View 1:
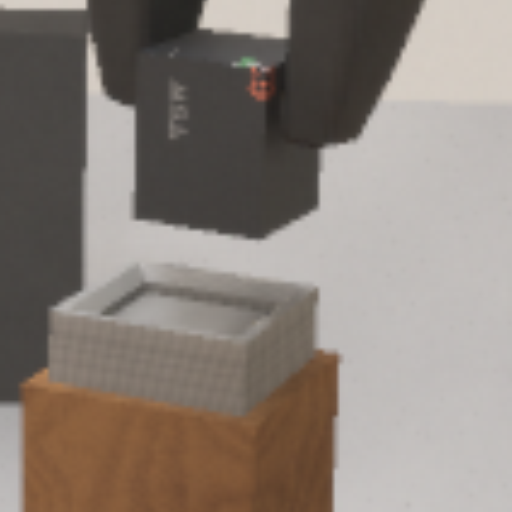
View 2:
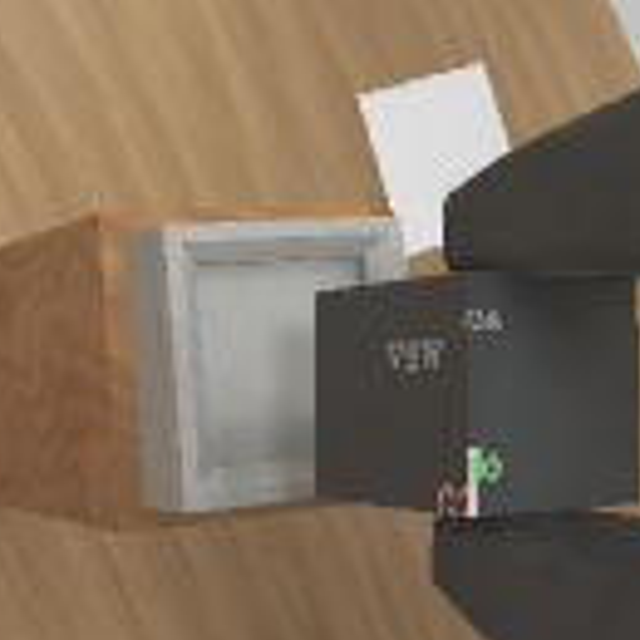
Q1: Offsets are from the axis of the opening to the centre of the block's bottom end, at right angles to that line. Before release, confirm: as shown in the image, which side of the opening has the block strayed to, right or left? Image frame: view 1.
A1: Right
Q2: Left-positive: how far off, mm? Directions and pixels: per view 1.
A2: -4.4 mm
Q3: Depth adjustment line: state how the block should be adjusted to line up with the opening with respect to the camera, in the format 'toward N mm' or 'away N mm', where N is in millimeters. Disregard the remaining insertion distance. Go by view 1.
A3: toward 2.0 mm
